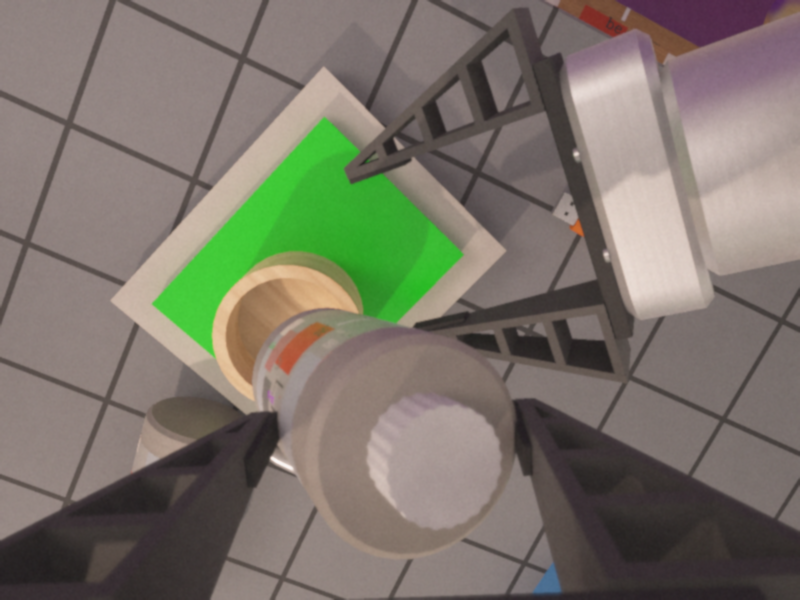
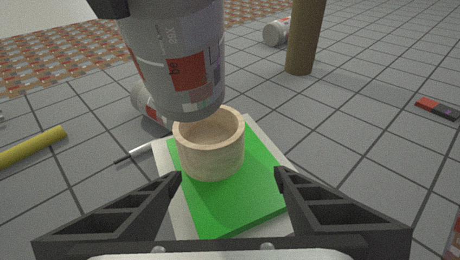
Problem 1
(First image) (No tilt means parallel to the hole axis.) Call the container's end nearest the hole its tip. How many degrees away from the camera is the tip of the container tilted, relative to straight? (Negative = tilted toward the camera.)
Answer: 14°
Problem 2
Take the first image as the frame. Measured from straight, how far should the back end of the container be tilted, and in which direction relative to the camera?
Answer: 14°, away from the camera
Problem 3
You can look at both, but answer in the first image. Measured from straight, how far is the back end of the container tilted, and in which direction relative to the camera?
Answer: 14°, toward the camera
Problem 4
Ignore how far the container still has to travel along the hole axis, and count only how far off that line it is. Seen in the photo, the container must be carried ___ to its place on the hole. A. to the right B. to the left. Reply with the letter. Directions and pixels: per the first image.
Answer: B
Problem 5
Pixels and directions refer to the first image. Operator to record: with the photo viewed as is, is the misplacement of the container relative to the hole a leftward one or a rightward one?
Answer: Rightward
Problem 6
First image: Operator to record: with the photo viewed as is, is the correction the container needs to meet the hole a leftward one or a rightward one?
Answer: Leftward
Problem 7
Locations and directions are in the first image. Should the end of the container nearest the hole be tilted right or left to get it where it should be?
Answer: right
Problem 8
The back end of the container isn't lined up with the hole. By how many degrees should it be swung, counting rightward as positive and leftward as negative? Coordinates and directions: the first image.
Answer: -14°
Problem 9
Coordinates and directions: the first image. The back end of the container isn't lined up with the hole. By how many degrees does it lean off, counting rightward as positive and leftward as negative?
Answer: +14°
